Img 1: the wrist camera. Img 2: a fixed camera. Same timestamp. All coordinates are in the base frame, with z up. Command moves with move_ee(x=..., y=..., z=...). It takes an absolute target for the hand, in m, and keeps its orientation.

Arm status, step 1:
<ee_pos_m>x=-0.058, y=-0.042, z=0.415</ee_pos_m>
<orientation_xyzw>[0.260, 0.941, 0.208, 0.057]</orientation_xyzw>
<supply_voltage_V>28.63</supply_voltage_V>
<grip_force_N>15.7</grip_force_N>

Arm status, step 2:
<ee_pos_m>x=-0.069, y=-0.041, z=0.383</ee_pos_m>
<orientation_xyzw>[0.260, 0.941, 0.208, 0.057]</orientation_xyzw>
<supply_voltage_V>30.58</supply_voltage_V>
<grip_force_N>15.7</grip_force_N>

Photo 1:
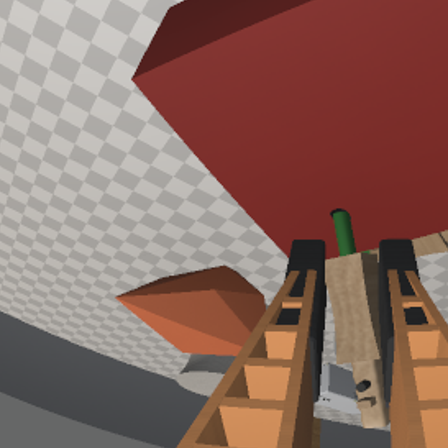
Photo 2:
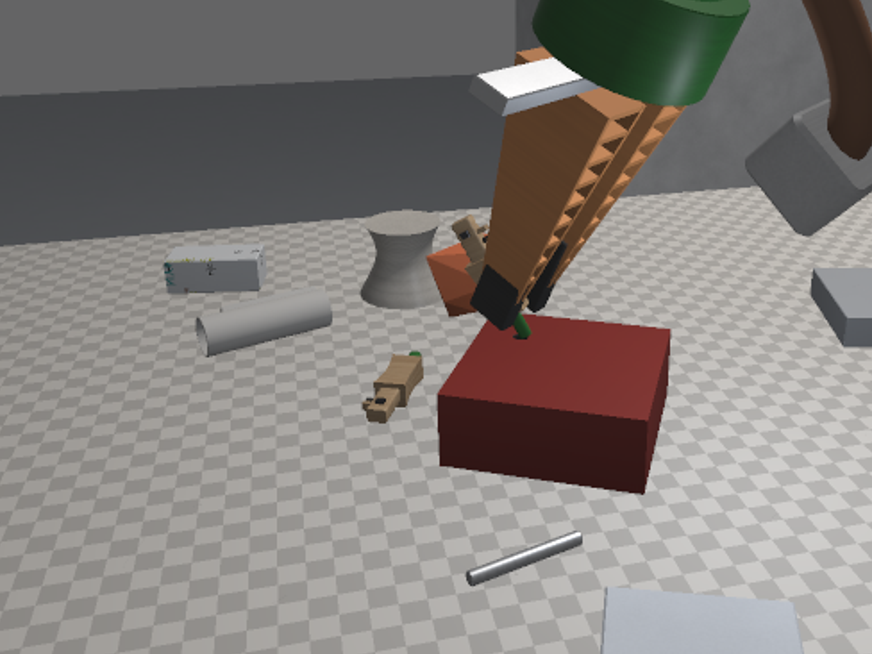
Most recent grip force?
15.7 N
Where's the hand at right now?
x=-0.069, y=-0.041, z=0.383
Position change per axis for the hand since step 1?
x=-0.011, y=0.001, z=-0.032
